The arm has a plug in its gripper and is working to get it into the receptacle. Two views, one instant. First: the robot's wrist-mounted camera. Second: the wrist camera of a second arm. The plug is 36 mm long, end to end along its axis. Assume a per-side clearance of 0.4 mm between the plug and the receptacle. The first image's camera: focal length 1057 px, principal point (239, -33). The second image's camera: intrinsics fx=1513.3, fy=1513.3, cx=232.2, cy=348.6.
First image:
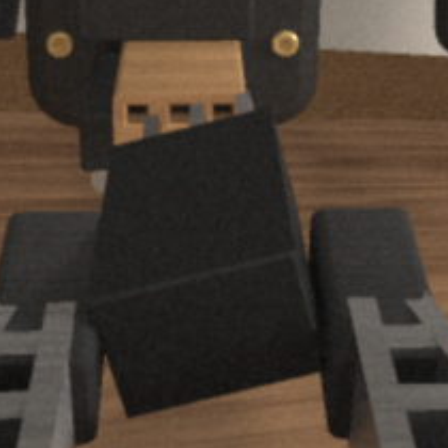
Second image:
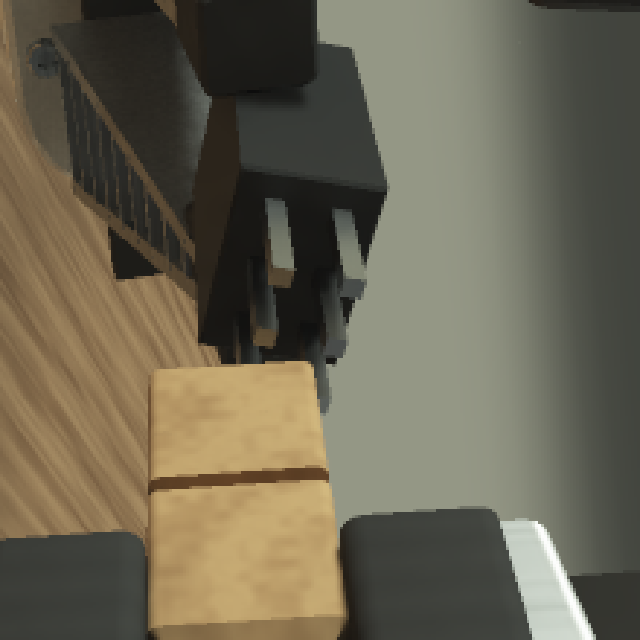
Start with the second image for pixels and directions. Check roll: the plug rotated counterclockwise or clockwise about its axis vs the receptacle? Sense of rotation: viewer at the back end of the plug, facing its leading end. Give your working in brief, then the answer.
Across its leading end, its midline runs from (255, 336) to (345, 349)
Matched to the receptacle, that would run from (254, 346) to (347, 339)
So it's rolled about 15° counterclockwise
Final answer: Counterclockwise
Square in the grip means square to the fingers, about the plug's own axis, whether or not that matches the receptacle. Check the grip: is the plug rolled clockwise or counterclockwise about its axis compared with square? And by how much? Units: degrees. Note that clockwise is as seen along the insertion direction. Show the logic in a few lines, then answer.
Across its leading end, its midline runs from (255, 336) to (345, 349)
Square in the fingers, that would run from (254, 346) to (347, 339)
So it's rolled about 15° counterclockwise
Final answer: Counterclockwise, 15 degrees
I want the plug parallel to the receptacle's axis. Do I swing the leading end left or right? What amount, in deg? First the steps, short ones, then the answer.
Leading end at (300, 342)
30 mm back along its center line: (274, 149)
If it were straight, that would be at (274, 149)
The difference has a component of 0.0 px left
At about 11.49 px/mm, that's 0.0 / 11.49 = 0.0 mm
Its back end leans asin(0.0 / 30) = 0° that way
Final answer: 0 degrees
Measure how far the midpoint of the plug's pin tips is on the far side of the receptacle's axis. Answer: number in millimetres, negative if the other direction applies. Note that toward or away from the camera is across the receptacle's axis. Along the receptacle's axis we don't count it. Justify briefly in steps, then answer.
The second image: leading end at (300, 342), receptacle at (237, 460)
The first image: leading end at (204, 130), receptacle at (179, 134)
Let g be the gap along the axis, d the offset away from the second image's camera, and s the offset to the right in the second image
s ≈ 5.1 mm
In the second image it looks 8.0 mm out along the axis: 0.63 g - 0.78 d + 0.03 s = 8.0
In the first image it looks 2.6 mm across the axis (right is positive): -1.0 d + 0.01 s = 2.6
Solving: g = 9.3 mm, d = -2.5 mm
Final answer: -2.5
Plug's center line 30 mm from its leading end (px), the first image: (208, 291)
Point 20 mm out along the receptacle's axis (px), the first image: (177, 222)
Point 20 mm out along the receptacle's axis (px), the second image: (226, 299)
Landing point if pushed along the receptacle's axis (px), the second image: (311, 422)
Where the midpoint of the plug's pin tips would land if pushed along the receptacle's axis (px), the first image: (203, 95)
